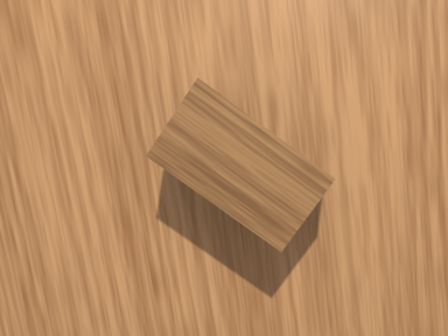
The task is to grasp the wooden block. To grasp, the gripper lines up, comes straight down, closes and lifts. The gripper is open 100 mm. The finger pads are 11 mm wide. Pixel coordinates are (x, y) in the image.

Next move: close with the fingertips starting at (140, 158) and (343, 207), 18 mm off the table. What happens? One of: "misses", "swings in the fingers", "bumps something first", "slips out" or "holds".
holds
